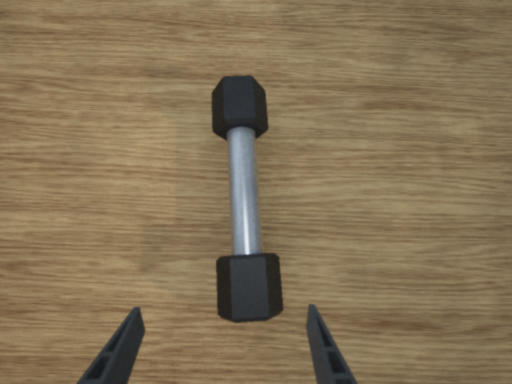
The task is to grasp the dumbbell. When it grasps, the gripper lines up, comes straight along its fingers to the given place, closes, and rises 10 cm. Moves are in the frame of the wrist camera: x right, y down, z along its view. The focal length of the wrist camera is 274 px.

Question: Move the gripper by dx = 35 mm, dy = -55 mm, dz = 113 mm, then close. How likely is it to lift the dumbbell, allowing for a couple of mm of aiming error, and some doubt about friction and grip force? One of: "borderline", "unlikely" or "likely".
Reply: unlikely

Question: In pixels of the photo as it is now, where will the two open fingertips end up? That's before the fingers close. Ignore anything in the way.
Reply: (243, 187) and (324, 187)

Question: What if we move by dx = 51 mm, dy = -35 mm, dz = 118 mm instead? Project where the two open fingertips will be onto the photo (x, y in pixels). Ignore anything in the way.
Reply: (262, 212) and (341, 211)

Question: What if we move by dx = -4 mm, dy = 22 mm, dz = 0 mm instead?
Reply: (132, 374) and (297, 370)
